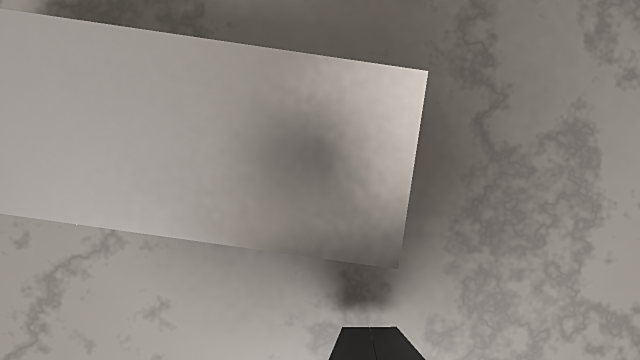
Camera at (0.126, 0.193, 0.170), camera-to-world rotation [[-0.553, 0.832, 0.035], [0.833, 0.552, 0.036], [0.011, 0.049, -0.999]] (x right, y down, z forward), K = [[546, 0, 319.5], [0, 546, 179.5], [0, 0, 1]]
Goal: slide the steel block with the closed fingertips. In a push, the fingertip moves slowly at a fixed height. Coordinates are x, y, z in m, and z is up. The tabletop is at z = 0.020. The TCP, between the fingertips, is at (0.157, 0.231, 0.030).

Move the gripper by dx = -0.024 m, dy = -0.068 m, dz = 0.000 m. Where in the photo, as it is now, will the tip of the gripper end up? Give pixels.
(197, 113)

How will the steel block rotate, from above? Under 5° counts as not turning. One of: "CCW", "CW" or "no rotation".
CCW

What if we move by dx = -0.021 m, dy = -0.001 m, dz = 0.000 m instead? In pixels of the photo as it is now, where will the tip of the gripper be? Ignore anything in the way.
(410, 265)

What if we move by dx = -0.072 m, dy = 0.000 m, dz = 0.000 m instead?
(525, 103)

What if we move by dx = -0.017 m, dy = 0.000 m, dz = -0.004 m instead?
(402, 278)

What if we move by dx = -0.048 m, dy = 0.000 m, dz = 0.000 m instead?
(473, 181)
